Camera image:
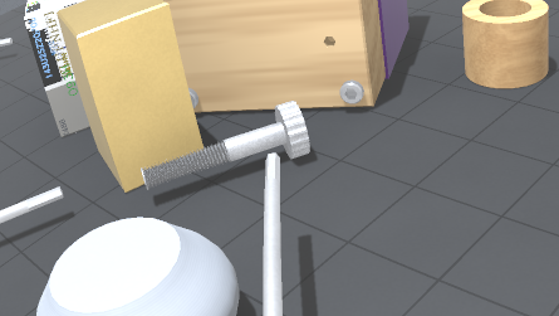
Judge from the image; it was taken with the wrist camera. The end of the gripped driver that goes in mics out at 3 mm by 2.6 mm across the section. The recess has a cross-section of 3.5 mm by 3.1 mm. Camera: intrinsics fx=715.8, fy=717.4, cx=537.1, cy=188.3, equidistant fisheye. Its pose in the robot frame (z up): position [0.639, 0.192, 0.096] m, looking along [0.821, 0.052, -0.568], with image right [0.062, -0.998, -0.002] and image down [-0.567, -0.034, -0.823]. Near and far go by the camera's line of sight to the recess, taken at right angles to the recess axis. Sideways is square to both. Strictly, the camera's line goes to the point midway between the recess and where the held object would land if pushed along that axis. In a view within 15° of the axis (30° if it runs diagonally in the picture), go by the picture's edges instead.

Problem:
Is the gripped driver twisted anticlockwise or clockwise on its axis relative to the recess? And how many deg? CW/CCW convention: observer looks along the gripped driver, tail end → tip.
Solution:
Can't tell exactly from this view: probably between 6° clockwise and 24° anticlockwise. A closer look or another angle would help.
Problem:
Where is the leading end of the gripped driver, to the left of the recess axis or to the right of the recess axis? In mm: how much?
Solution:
Right, 2.2 mm
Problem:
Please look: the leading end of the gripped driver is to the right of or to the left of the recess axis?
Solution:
Right
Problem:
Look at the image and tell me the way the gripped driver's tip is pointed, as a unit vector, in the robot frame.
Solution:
[0.94, 0.35, 0.01]
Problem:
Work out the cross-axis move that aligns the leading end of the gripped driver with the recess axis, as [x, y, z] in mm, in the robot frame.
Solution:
[-0.2, 2.6, 0.2]
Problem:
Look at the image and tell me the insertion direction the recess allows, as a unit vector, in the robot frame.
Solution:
[1.00, 0.07, 0.00]
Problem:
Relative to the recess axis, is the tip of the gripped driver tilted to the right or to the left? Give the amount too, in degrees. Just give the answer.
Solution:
Left, 13°
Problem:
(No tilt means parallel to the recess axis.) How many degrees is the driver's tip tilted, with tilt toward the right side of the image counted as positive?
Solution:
-13°
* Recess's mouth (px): (329,41)
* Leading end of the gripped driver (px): (273,158)
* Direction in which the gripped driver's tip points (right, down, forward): [-0.29, -0.55, 0.78]
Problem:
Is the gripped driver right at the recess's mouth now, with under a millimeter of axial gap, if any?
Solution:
No
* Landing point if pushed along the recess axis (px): (338,41)
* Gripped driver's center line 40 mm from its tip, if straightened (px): (205,291)
